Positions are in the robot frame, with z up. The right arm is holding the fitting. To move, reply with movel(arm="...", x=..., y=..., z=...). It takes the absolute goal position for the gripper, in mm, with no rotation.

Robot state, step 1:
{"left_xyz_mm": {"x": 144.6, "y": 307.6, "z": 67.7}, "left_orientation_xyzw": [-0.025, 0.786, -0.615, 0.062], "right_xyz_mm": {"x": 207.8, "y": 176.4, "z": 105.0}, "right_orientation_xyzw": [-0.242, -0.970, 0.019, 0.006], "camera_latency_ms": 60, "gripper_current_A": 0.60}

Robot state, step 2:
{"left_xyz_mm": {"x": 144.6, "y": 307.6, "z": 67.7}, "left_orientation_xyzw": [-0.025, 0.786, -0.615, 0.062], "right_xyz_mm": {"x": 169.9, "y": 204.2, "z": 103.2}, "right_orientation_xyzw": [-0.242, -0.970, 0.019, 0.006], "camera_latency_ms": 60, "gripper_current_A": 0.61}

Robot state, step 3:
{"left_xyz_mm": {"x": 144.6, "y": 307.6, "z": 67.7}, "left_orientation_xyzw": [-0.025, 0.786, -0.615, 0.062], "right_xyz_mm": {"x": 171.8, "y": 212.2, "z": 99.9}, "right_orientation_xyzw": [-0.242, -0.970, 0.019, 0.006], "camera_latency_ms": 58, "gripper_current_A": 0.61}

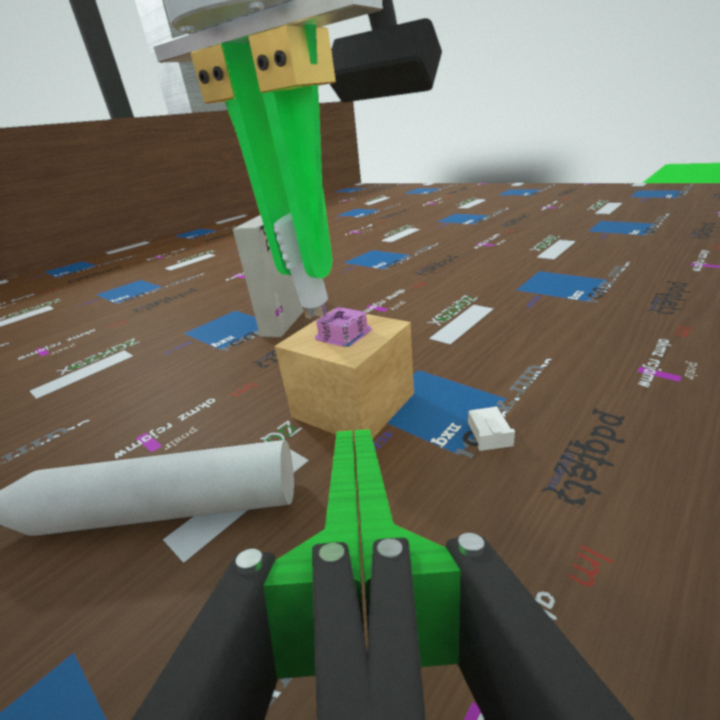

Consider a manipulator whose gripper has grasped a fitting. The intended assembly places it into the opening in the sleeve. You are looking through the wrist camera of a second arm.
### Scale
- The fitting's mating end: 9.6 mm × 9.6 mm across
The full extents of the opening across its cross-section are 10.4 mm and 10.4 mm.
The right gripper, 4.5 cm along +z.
movel(arm="right", x=171.8, y=212.2, z=144.9)

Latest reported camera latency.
58 ms

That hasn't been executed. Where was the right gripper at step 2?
{"x": 169.9, "y": 204.2, "z": 103.2}
